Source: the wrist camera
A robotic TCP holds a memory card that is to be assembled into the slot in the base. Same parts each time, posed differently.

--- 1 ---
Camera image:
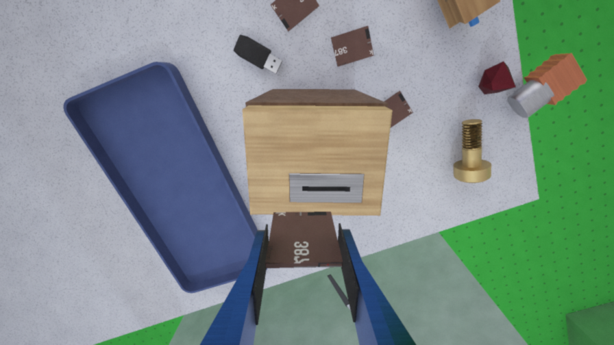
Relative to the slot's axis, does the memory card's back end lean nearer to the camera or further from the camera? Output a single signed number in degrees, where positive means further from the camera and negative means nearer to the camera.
1

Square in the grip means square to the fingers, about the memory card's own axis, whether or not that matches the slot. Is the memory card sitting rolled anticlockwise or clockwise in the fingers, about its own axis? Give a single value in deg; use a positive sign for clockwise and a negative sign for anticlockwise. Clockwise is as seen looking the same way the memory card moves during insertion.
0

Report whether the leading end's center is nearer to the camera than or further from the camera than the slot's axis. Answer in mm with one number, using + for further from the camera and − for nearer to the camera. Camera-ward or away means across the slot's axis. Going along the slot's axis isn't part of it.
-1

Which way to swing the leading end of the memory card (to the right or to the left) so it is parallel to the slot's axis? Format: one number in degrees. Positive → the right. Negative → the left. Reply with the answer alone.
3
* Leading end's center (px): [302, 213]
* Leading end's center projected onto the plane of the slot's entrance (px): [303, 187]
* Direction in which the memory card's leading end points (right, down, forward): [-0.03, -0.36, 0.93]

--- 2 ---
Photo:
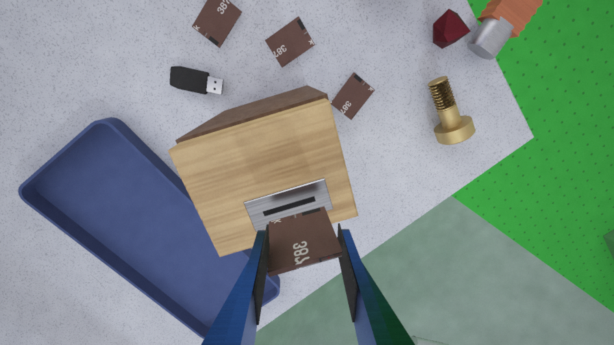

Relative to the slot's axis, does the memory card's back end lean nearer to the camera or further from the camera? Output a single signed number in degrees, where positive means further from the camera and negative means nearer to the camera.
-1

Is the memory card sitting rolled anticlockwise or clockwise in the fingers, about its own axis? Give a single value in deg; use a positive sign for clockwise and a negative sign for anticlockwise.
-14

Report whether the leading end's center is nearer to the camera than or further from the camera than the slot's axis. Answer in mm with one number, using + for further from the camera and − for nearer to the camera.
-1

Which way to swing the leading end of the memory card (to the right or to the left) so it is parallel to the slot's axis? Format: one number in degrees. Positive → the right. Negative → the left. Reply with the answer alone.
2
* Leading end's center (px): [297, 215]
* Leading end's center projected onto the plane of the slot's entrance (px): [296, 204]
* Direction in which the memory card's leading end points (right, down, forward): [-0.12, -0.32, 0.94]

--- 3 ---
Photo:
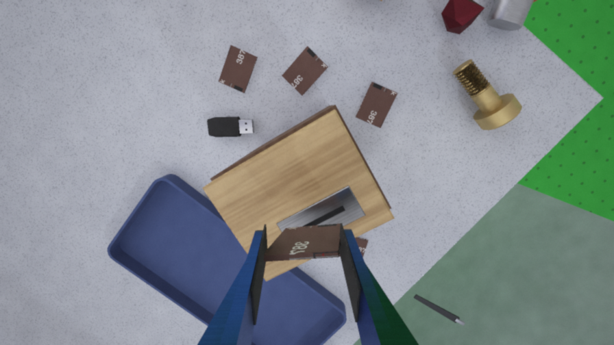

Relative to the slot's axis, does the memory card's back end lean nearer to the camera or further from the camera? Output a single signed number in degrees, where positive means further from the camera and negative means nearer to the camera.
-9

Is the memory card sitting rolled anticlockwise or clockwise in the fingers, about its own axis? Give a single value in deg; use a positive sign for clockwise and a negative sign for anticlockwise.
-7

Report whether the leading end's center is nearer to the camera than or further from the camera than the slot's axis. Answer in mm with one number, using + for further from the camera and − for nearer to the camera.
-1

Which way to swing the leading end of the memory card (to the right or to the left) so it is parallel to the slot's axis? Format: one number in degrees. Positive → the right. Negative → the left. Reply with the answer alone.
-7
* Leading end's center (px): [313, 227]
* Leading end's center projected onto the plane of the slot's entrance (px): [314, 218]
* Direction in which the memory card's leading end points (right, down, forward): [0.16, -0.07, 0.98]

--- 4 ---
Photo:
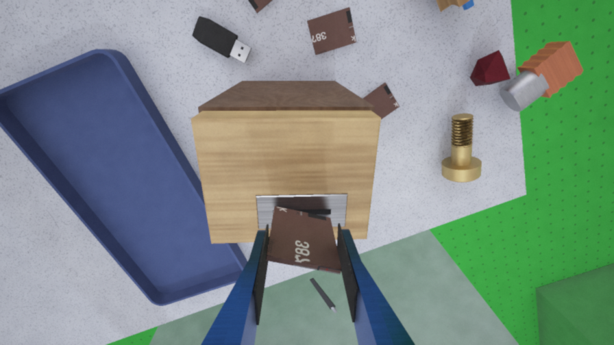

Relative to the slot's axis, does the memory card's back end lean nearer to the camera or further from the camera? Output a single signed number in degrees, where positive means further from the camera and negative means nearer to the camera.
-3

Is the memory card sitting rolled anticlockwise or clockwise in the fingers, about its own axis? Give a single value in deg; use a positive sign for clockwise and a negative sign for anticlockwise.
14

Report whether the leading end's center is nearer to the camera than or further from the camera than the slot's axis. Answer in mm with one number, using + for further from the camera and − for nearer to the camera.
0

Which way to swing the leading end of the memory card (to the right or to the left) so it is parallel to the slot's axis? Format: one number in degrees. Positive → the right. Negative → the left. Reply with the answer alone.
-1
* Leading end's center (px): [302, 213]
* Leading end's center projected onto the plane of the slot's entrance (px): [302, 212]
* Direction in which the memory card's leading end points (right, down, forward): [-0.03, -0.36, 0.93]

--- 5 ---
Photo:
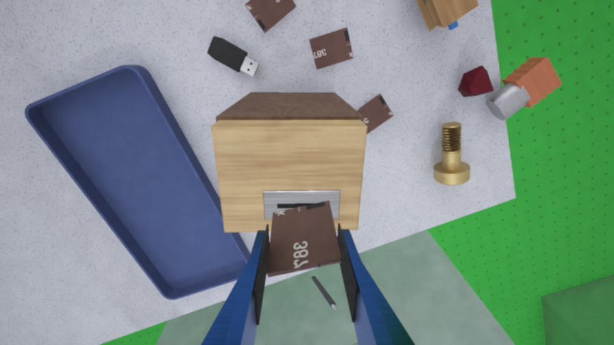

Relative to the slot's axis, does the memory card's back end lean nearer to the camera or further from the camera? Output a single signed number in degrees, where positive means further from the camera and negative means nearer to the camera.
6

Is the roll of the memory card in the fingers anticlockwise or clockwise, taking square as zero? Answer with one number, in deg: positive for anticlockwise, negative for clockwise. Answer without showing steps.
14

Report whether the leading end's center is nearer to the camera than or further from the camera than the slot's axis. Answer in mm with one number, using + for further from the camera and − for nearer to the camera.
-10

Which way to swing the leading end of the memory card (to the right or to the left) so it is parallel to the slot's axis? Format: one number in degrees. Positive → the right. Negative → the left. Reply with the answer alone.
0
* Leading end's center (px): [301, 208]
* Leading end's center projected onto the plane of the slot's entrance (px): [300, 187]
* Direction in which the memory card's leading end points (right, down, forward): [-0.05, -0.47, 0.88]

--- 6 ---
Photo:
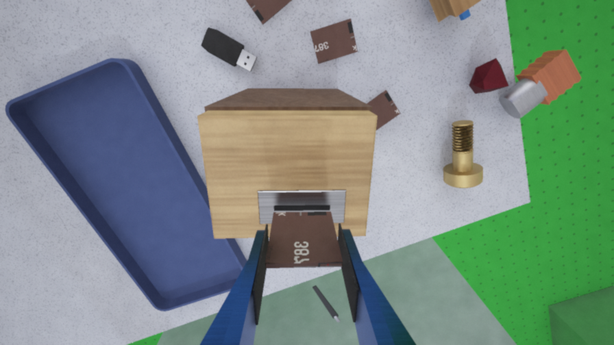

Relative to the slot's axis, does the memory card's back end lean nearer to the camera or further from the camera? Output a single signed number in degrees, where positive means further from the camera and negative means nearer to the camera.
0

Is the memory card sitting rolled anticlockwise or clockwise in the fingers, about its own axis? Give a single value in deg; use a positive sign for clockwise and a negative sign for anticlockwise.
0

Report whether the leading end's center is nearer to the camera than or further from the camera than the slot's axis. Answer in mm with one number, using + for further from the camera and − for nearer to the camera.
0

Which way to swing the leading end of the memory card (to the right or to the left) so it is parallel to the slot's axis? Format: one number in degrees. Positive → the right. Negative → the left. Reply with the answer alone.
0
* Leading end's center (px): [302, 213]
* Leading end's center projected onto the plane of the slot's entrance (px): [302, 207]
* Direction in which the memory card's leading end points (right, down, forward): [-0.03, -0.36, 0.93]

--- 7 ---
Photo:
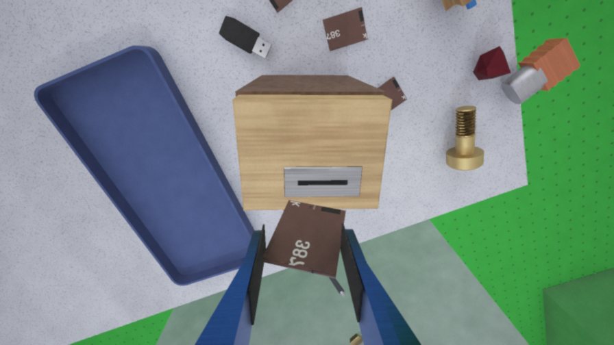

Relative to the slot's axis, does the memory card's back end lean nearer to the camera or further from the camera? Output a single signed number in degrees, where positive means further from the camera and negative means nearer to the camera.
5

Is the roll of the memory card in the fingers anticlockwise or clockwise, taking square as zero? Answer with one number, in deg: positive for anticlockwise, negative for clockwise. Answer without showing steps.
-3

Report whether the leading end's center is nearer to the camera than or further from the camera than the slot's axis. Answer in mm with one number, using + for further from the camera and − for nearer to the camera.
-1

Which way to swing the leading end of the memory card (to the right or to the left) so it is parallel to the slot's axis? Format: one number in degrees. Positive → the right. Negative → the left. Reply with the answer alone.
-15
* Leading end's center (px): [316, 206]
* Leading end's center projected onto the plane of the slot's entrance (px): [313, 182]
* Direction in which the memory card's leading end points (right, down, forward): [0.21, -0.50, 0.84]

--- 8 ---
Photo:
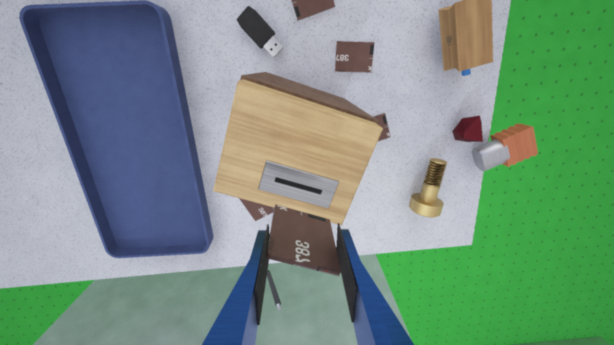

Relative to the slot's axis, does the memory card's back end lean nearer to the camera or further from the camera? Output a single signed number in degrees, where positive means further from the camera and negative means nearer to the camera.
0

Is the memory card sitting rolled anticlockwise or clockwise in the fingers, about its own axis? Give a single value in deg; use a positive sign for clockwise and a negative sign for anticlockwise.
18

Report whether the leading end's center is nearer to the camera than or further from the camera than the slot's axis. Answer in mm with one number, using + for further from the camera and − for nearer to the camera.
2

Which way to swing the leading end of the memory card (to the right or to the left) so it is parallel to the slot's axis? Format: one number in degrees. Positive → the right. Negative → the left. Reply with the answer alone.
0
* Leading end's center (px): [302, 213]
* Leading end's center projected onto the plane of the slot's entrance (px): [301, 188]
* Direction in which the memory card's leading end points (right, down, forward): [-0.03, -0.36, 0.93]
